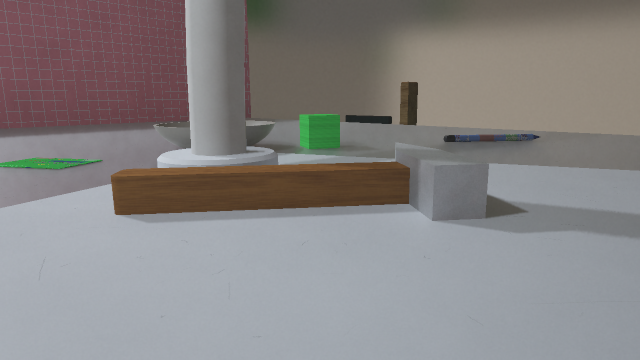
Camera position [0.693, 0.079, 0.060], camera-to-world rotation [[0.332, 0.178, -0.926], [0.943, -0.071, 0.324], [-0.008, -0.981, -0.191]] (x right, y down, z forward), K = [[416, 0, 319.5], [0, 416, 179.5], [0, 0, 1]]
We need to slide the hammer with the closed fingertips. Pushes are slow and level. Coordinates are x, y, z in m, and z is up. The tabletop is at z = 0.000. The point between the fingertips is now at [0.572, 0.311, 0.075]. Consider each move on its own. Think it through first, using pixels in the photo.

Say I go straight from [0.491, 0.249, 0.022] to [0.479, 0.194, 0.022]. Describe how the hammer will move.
Center of mass: [413, 177]
Path: [476, 162] to [384, 164]
The line of the push goes through the center of mass.
That leaves almost no lever to turn it.
Answer: It slides along with almost no turn.

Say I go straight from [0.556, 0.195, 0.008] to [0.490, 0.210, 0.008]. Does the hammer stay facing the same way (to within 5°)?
Center of mass: [413, 177]
Path: [474, 224] to [417, 189]
The line of the push goes through the center of mass.
That leaves almost no lever to turn it.
Answer: Yes.

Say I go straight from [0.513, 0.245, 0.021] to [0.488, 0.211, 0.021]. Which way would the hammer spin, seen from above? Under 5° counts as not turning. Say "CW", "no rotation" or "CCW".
Center of mass: [413, 177]
Path: [497, 168] to [417, 165]
Looking along the push, its line passes 0.005 m left of the center of mass.
Pushing on the left turns it clockwise.
Answer: CW

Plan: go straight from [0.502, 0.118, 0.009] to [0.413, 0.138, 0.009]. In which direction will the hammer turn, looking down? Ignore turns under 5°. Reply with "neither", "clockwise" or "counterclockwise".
Center of mass: [413, 177]
Path: [264, 207] to [265, 174]
Looking along the push, its line passes 0.087 m left of the center of mass.
Pushing on the left turns it clockwise.
Answer: clockwise

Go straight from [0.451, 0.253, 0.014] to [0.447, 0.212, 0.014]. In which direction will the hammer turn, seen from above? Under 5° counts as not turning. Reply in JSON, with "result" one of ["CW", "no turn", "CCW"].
Center of mass: [413, 177]
Path: [440, 164] to [385, 167]
Looking along the push, its line passes 0.035 m right of the center of mass.
Pushing on the right turns it counterclockwise.
Answer: {"result": "CCW"}
